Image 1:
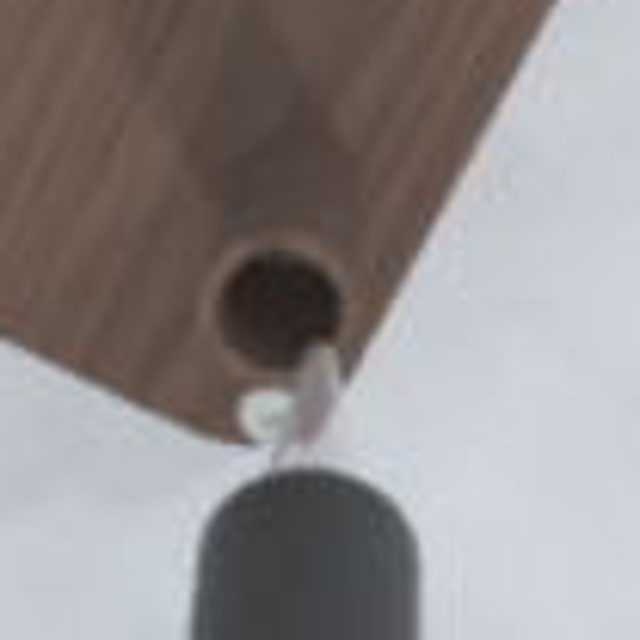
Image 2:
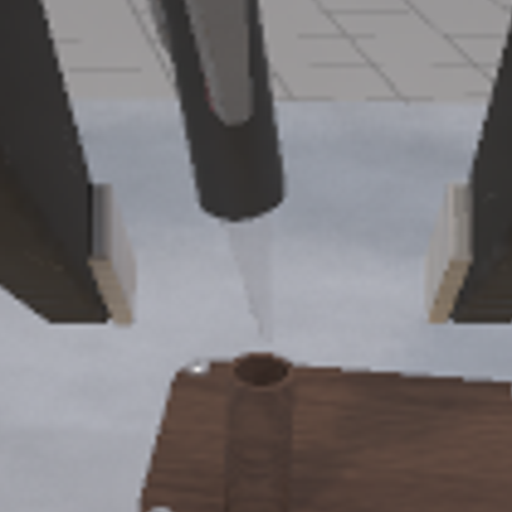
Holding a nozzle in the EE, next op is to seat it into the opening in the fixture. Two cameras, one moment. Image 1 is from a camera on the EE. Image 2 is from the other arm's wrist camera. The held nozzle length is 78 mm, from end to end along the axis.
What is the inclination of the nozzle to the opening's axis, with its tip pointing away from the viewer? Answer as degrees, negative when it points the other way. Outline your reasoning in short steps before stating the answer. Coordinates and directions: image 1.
Tip at (320, 354)
30 mm back along its center line: (309, 548)
If it were straight, that would be at (306, 483)
The difference has a component of 66.2 px away from the viewer
At about 13.16 px/mm, that's 66.2 / 13.16 = 5.0 mm
Its rear end leans asin(5.0 / 30) = 10° that way, so its tip points toward the viewer
Final answer: -10
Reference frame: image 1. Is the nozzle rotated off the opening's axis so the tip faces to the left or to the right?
Left
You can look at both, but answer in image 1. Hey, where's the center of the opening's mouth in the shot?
(279, 312)
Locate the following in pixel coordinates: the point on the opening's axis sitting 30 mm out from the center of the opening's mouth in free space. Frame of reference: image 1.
(260, 430)
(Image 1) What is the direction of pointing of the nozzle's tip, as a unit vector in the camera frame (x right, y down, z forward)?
[0.00, -0.56, 0.83]
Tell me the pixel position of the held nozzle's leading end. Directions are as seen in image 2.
(266, 338)
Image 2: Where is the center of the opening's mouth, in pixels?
(260, 371)
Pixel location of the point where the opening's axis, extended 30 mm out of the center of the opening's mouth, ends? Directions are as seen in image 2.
(264, 237)
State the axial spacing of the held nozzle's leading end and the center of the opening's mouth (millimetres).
10.0
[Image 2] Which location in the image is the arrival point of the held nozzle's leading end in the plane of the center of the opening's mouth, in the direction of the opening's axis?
(265, 381)
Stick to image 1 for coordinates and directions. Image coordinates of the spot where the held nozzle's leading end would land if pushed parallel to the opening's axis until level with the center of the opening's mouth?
(324, 318)
